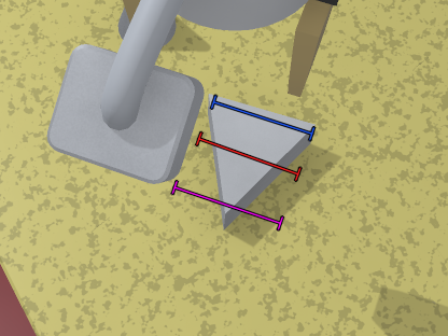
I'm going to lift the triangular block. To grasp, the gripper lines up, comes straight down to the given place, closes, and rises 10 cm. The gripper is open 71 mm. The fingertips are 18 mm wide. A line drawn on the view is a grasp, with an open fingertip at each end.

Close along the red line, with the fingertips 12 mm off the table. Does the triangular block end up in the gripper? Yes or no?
Yes
